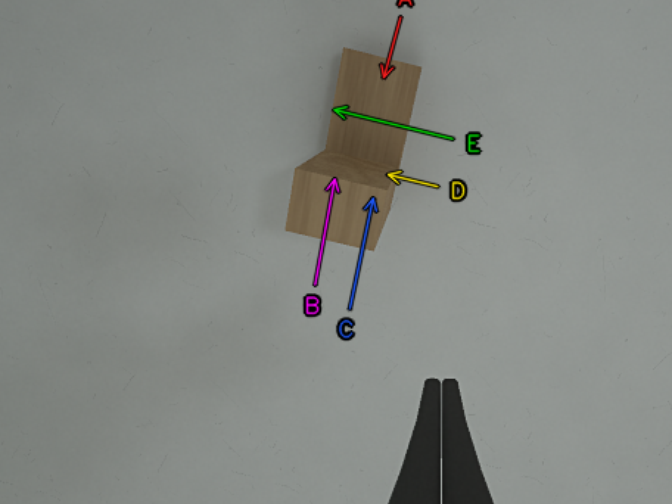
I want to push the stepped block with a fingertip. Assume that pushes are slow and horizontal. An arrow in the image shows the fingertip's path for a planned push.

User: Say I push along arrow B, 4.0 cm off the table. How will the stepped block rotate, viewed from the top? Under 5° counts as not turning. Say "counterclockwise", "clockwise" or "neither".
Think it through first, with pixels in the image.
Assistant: The push goes from [315, 285] to [334, 179].
In the image, it goes mostly up.
The center of mass is at [357, 165]. Projected to the push's height, it's at [351, 171].
The push's line passes left of the center of mass.
Pushing up, left of the center of mass, turns it clockwise.
Answer: clockwise
